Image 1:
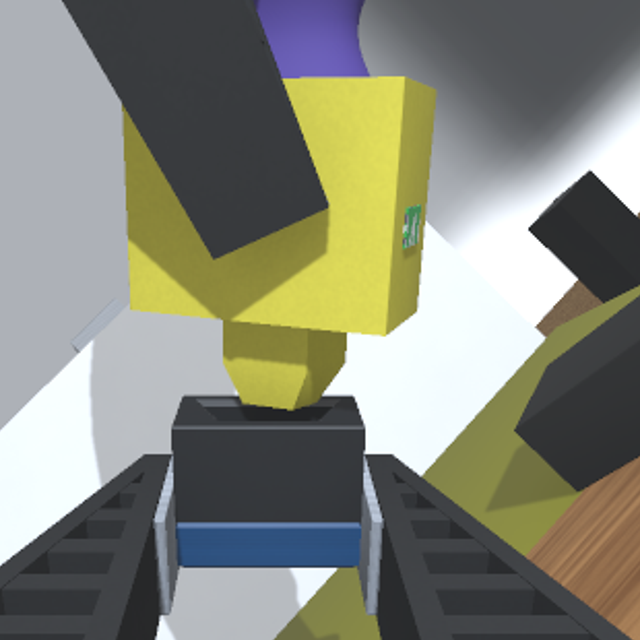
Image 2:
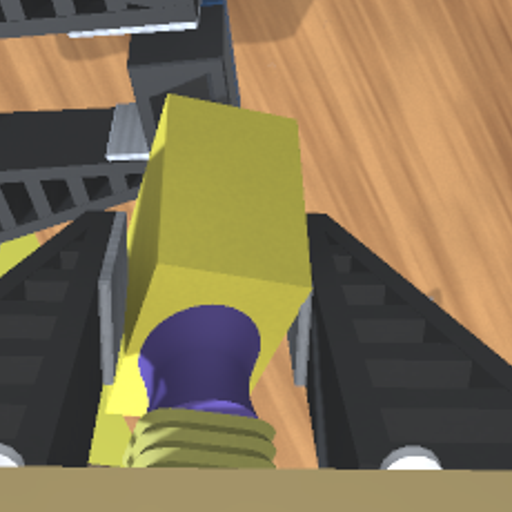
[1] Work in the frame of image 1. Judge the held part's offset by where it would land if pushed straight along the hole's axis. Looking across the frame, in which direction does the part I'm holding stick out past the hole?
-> To the right.
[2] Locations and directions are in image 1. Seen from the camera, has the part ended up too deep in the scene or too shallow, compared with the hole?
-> Too deep
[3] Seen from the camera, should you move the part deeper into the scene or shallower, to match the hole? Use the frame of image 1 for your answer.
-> Shallower
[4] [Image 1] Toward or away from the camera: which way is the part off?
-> Away from the camera
